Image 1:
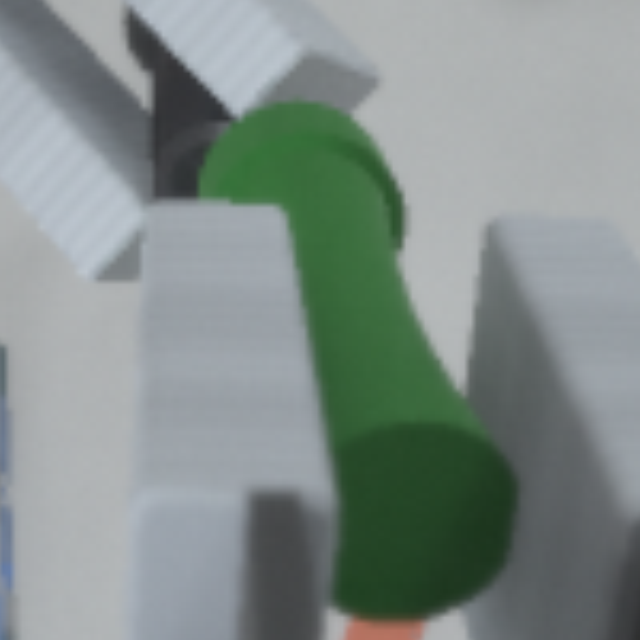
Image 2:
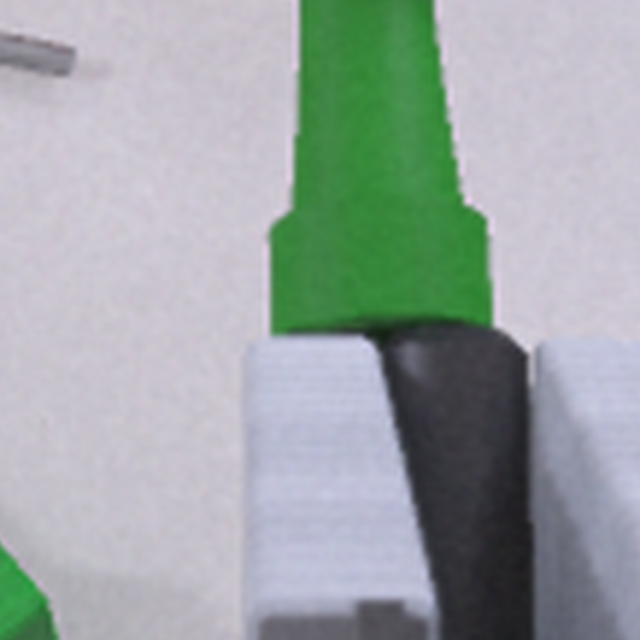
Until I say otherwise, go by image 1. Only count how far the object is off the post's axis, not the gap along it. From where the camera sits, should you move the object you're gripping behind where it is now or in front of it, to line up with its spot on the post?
In front
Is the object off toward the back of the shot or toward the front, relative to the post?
Toward the back
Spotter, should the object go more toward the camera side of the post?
Yes
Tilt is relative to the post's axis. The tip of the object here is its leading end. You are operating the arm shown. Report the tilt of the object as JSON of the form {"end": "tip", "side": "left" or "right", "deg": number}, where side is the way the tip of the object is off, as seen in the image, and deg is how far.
{"end": "tip", "side": "left", "deg": 2}
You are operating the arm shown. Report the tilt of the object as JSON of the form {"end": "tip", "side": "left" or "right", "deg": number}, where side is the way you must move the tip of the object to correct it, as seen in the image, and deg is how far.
{"end": "tip", "side": "right", "deg": 2}
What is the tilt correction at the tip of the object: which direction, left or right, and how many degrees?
Right, 2°
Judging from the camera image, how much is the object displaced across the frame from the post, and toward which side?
6.6 mm toward the right
